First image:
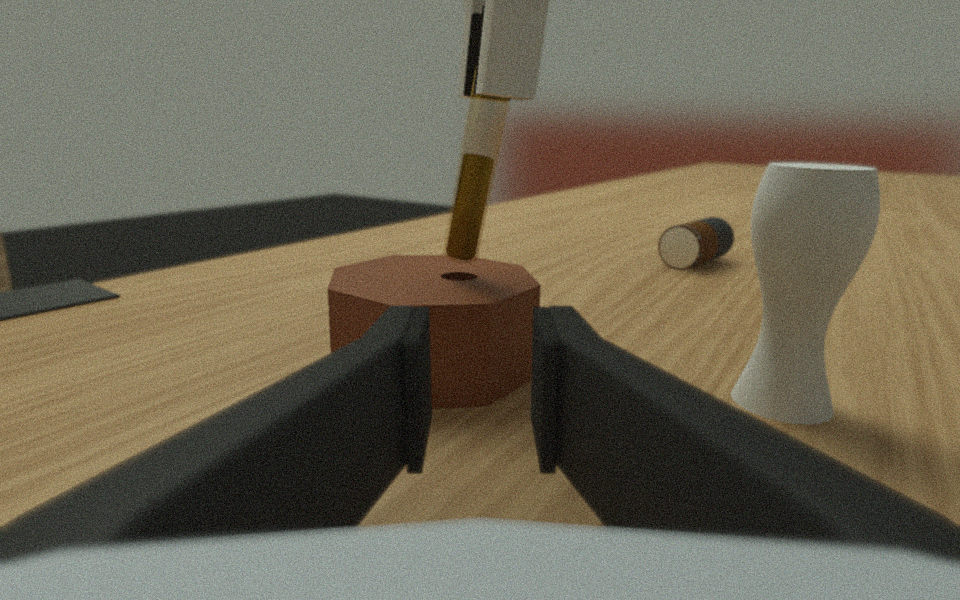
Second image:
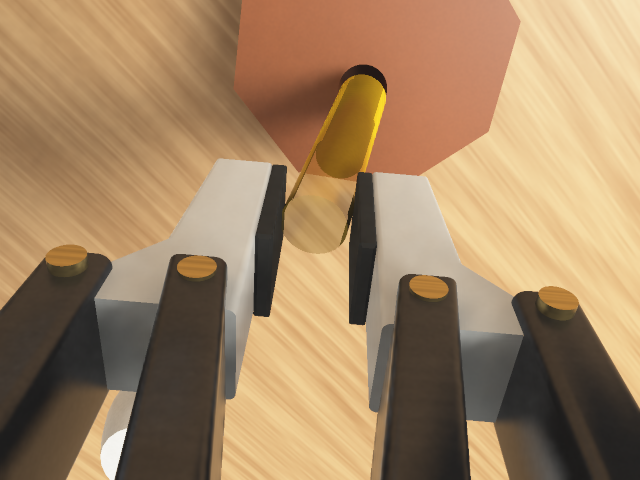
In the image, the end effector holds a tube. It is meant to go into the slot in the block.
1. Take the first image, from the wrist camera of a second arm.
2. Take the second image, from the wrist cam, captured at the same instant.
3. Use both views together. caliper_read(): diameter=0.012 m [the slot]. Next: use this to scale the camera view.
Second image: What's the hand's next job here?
Swing the tube's back end 9 deg right and 7 deg up in the image, pivoting on its leading end. Then push it straight in.
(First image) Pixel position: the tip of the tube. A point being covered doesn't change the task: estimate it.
[459, 257]
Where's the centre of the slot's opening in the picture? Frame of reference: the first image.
[458, 276]
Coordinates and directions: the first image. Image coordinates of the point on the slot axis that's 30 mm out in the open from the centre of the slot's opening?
[460, 183]
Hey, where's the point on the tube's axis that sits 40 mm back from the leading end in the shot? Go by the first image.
[483, 132]
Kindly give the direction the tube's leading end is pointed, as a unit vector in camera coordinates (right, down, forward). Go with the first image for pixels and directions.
[-0.19, 0.91, 0.38]
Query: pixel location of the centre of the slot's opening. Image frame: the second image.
[362, 89]
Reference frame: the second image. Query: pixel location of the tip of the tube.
[362, 96]
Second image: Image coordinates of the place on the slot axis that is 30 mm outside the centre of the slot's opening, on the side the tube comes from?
[366, 124]
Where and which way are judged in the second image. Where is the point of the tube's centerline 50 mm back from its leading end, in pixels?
[322, 201]
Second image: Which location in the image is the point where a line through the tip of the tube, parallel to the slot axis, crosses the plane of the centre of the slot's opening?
[362, 89]
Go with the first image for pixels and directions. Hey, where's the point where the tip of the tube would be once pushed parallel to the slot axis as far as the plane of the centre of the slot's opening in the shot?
[459, 276]
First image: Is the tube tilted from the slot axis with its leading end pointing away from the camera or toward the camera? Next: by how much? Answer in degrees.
Away, 7 deg
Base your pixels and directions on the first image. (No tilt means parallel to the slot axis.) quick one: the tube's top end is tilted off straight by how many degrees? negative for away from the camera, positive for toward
+7°
